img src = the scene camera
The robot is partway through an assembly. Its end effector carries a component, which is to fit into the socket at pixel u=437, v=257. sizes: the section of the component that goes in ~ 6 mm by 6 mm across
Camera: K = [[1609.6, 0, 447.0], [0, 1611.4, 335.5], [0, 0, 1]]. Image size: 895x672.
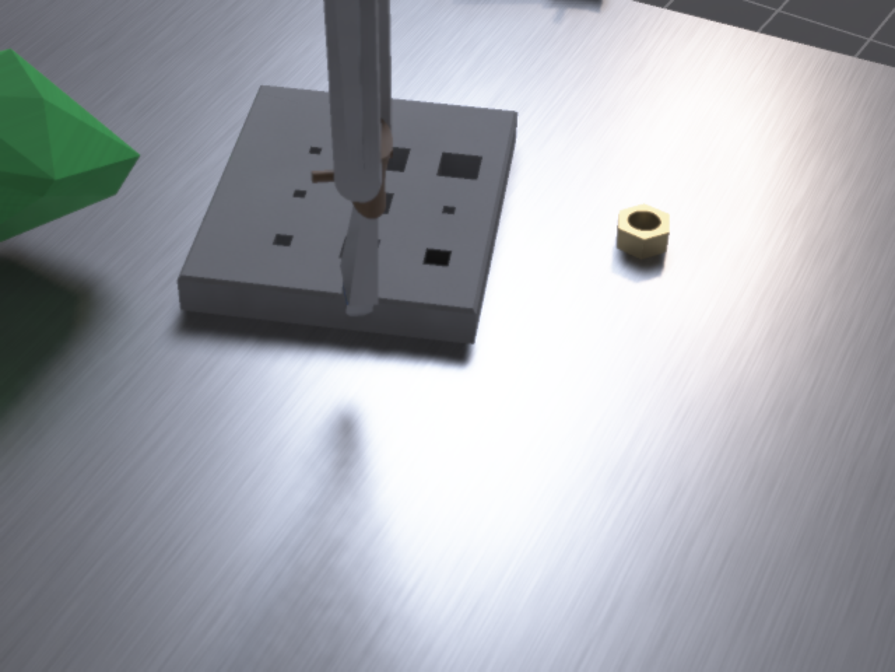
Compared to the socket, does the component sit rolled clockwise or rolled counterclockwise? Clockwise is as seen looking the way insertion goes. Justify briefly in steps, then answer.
Across its tip, its midline runs from [349, 311] to [362, 310]
Matched to the socket, that would run from [349, 309] to [362, 312]
So it's rolled about 21° counterclockwise
=> Counterclockwise

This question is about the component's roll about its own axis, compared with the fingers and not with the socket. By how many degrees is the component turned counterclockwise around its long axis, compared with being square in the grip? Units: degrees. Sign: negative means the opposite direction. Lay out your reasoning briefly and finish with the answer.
Across its tip, its midline runs from [349, 311] to [362, 310]
Square in the fingers, that would run from [349, 310] to [362, 312]
So it's rolled about 20° counterclockwise
=> 20

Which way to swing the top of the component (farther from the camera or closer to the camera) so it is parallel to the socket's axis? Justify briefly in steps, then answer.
If it were straight, the component would be seen about 49° from end-on
It's seen about 42° from end-on
Its top leans 49 - 42 = 7° closer to the camera, so its tip points farther from the camera
=> Farther

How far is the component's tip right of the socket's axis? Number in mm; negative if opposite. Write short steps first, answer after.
Tip at [356, 311], socket at [437, 257]
Gap along the axis ≈ 4.5 mm
Pushed straight in, it lands at [356, 325]
Its miss has a component of 80.6 px left
Scale that way ≈ 4.28 px/mm
Offset = 80.6 / 4.28 = 18.8 mm
=> -18.8

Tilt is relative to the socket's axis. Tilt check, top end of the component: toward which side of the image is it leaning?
Right

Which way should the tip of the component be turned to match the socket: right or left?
Right

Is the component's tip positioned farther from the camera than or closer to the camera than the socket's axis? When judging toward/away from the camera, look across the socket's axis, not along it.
Closer

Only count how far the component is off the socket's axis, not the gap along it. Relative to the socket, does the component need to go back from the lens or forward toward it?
Back from the lens, 24.8 mm.

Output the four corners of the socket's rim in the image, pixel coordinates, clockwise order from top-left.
[426, 248], [452, 250], [448, 267], [422, 264]

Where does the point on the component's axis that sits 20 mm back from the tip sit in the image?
[362, 249]

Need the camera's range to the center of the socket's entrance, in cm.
38.7 cm

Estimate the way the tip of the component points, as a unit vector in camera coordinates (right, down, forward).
[-0.11, 0.66, 0.75]
